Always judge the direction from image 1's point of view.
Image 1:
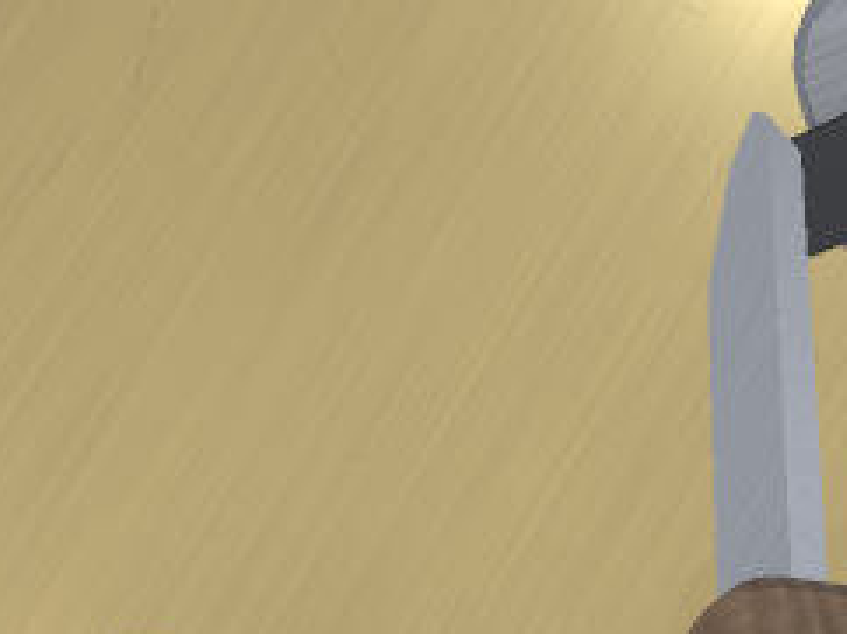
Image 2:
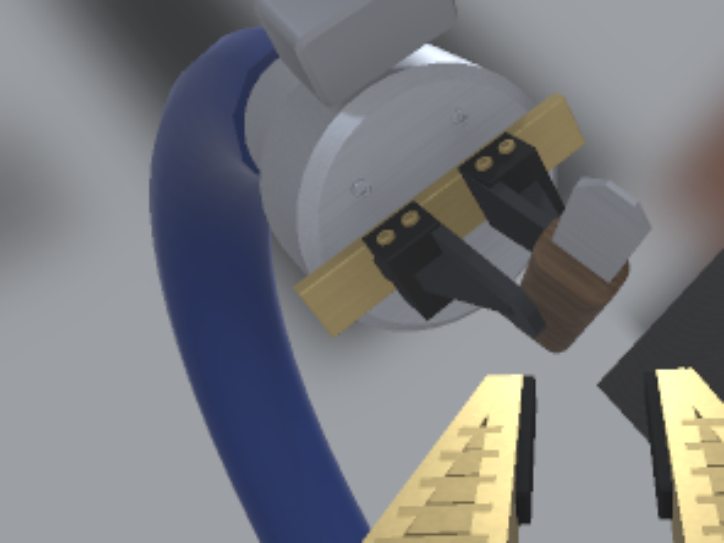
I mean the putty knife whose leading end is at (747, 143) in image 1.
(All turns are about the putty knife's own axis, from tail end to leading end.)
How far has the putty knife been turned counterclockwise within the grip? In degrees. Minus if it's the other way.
-13
